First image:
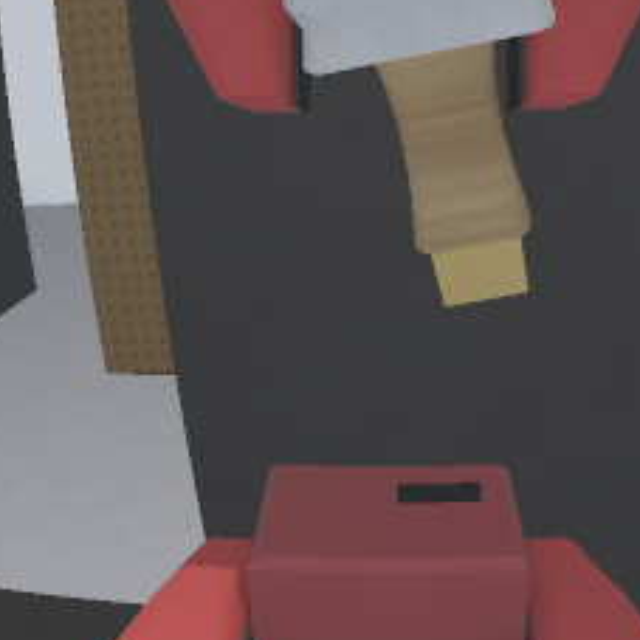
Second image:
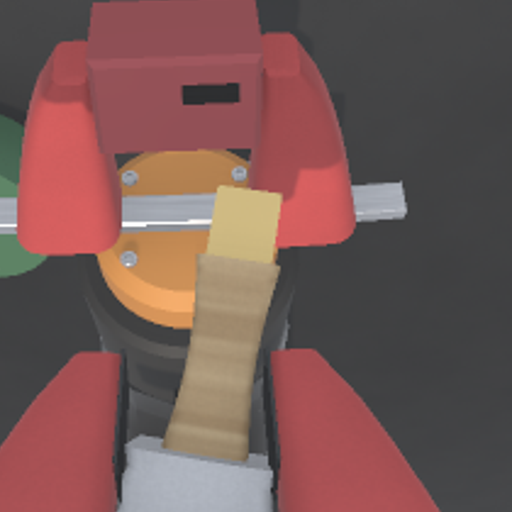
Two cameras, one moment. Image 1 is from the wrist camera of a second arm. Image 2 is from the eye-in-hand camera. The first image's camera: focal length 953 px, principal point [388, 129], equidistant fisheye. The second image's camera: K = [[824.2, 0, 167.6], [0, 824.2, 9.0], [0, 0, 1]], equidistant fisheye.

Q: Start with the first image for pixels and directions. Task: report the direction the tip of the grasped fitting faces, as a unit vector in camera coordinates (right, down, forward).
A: [0.20, 0.76, 0.61]

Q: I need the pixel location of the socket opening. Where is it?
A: [439, 492]

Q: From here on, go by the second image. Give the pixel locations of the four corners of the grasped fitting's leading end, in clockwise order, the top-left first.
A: [219, 185], [280, 193], [279, 199], [220, 190]

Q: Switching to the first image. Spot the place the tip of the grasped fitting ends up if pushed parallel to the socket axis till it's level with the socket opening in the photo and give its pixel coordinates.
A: [477, 481]

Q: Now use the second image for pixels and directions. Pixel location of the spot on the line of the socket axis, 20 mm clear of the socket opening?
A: [215, 163]

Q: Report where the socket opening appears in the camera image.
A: [211, 94]

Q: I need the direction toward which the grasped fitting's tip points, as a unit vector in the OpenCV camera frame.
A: [0.18, -0.90, 0.40]

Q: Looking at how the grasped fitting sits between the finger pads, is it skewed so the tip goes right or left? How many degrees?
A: Right, 11 deg

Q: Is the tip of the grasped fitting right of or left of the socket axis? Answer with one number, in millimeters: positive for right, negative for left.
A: +5.9

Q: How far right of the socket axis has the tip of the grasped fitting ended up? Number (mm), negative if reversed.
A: +5.9

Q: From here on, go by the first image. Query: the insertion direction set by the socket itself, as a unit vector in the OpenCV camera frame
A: [0.00, 0.99, 0.16]

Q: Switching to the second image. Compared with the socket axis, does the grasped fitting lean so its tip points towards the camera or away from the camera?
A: Towards

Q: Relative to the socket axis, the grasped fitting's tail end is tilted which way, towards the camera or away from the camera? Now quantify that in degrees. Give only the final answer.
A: Away, 29 deg

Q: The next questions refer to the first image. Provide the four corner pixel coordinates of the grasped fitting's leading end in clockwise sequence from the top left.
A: [443, 281], [521, 267], [526, 291], [446, 306]

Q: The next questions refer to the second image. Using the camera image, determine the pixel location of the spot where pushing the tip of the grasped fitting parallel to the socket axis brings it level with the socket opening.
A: [238, 81]

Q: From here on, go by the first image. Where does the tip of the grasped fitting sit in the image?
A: [484, 286]

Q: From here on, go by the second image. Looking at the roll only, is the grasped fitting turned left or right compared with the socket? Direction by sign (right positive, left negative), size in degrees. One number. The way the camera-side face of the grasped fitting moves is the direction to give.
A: 0

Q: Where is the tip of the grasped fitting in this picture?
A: [250, 192]

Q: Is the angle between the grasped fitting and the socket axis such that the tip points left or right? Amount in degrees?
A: Right, 13 deg

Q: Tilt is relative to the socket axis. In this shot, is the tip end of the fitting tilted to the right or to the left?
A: It's tilted to the right.

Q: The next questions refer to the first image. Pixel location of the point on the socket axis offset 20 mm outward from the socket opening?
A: [442, 367]

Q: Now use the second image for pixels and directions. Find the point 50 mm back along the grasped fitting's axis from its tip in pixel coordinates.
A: [201, 468]

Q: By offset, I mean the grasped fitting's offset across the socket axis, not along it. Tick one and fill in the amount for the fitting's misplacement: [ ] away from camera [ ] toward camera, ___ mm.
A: Toward camera, 2.8 mm

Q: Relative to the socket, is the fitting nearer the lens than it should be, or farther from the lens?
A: Nearer

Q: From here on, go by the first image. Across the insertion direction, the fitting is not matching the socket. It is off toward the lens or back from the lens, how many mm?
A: Back from the lens, 3.6 mm.

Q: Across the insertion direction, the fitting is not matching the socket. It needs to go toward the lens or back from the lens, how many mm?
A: Toward the lens, 3.6 mm.
